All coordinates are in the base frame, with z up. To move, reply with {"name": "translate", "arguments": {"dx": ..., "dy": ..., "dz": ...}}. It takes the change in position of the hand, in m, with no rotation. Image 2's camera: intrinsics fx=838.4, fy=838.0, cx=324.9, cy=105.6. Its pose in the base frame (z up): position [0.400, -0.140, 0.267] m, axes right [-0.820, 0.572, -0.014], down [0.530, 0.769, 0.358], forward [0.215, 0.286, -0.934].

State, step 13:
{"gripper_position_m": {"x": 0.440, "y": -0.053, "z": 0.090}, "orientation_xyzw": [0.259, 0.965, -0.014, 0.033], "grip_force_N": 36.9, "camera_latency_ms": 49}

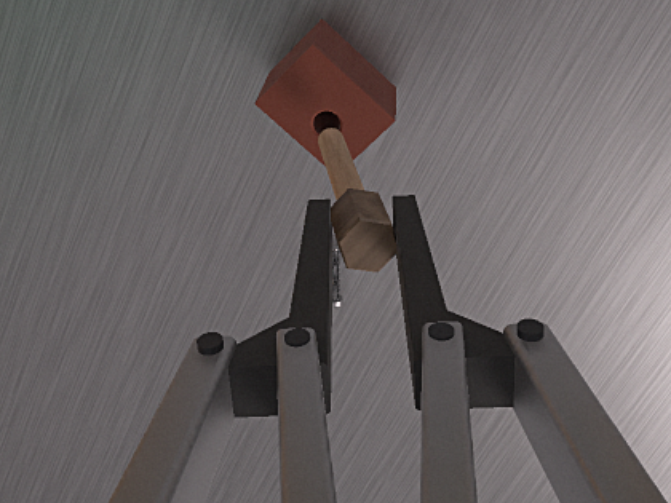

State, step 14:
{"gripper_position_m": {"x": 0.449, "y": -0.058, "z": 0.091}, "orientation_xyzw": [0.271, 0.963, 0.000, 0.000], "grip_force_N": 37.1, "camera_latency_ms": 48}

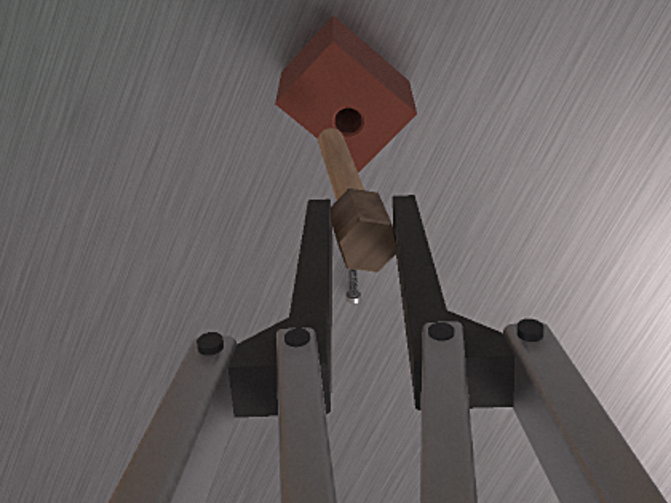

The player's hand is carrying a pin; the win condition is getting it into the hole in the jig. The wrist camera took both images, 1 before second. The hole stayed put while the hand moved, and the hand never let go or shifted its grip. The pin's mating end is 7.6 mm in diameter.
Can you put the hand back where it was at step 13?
{"name": "translate", "arguments": {"dx": -0.009, "dy": 0.005, "dz": -0.001}}

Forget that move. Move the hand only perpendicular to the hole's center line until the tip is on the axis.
{"name": "translate", "arguments": {"dx": -0.005, "dy": 0.002, "dz": 0.000}}

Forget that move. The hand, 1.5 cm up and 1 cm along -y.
{"name": "translate", "arguments": {"dx": 0.000, "dy": -0.010, "dz": 0.015}}
